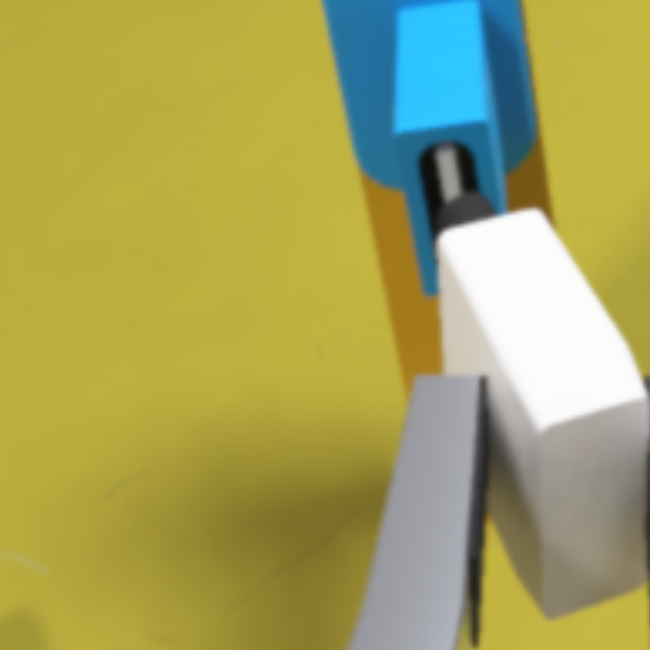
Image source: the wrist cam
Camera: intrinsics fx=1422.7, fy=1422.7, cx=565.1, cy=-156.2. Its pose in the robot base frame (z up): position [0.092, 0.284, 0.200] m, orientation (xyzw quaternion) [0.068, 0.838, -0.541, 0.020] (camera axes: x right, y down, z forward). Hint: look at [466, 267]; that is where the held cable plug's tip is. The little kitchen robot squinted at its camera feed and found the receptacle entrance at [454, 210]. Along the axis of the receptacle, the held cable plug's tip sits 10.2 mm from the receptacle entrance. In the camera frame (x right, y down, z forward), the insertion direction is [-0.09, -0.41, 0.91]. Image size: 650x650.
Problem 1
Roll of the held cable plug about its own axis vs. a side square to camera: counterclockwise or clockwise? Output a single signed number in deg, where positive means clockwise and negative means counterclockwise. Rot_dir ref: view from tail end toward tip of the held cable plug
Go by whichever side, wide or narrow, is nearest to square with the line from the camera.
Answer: 20
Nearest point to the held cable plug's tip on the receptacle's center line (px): [456, 268]
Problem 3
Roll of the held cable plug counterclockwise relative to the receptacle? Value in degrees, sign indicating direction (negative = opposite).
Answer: -6
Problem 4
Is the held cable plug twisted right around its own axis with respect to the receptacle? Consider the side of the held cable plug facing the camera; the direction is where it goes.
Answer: Yes
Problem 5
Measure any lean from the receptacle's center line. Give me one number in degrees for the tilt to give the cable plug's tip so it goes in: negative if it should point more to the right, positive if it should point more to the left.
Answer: -17°
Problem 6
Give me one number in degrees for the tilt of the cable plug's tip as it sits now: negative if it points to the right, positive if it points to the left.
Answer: +17°
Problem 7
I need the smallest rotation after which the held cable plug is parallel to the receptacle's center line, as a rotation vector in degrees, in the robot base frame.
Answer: [-1, 0, -17]
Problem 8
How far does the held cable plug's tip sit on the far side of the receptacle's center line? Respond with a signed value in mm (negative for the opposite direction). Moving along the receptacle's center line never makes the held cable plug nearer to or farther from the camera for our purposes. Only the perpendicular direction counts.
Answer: 0
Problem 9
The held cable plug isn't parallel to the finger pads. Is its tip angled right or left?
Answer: Left
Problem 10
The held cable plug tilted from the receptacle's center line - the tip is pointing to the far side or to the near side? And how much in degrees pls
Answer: Far side, 3 degrees
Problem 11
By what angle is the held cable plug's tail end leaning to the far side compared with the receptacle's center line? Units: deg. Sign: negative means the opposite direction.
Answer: -3
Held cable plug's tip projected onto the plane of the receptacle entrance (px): [464, 209]
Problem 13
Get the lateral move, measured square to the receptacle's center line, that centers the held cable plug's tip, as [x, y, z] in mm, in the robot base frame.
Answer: [1.1, 0.0, 0.0]
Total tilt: 17 degrees
